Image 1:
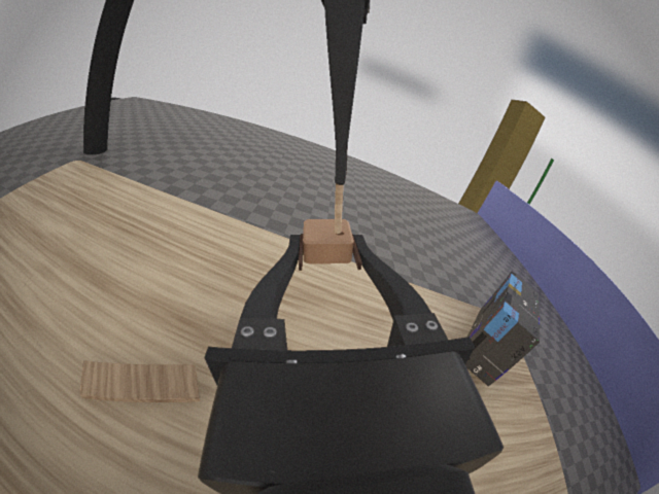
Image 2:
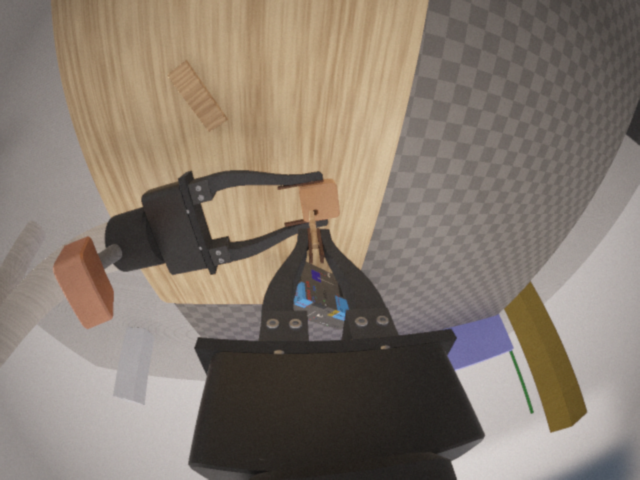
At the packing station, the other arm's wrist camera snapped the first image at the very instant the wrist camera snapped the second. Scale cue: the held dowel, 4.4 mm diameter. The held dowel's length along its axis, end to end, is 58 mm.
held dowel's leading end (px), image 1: [337, 232]
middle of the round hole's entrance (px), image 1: [339, 232]
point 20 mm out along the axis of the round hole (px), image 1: [341, 203]
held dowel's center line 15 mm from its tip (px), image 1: [338, 210]
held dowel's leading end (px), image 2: [311, 212]
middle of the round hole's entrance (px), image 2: [315, 212]
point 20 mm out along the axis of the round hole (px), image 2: [317, 222]
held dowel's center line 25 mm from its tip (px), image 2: [312, 224]
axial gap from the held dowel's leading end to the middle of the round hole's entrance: 2.6 mm
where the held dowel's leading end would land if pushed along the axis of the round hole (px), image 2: [310, 211]
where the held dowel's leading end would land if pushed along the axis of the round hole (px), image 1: [337, 235]
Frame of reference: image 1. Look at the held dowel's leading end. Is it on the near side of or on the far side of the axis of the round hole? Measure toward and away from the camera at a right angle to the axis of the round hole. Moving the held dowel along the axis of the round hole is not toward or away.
near side
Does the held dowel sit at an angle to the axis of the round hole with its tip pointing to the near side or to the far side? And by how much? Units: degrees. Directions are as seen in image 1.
2° to the far side
